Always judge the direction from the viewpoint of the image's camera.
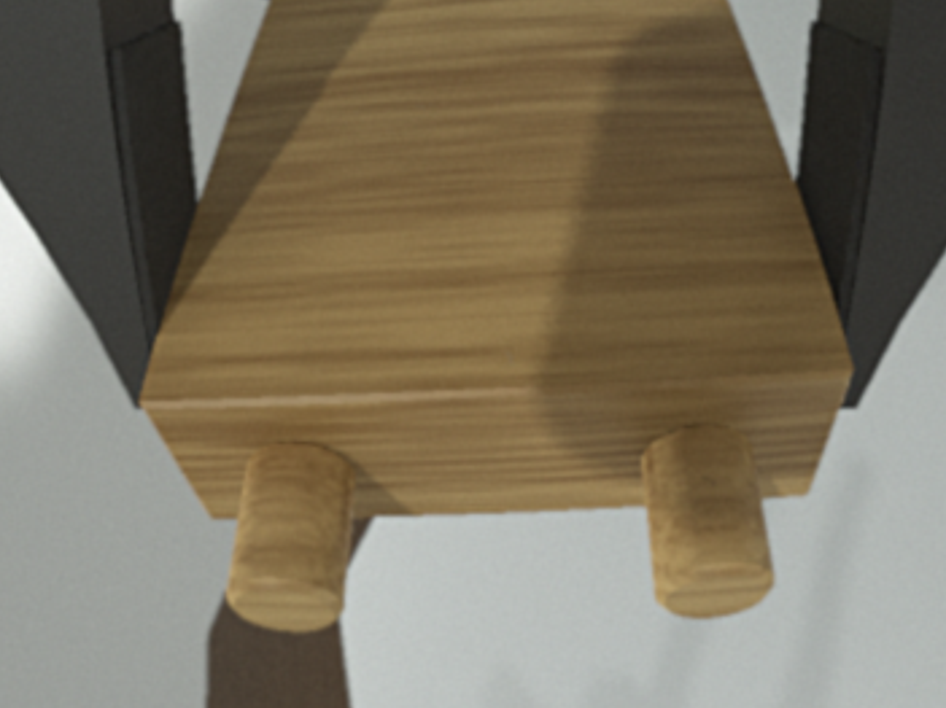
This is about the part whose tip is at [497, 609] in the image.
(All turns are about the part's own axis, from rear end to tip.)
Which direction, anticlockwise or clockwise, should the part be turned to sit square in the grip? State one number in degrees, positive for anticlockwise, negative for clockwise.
-4

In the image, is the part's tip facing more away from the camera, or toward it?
Toward

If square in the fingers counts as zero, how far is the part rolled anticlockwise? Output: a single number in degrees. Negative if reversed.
4
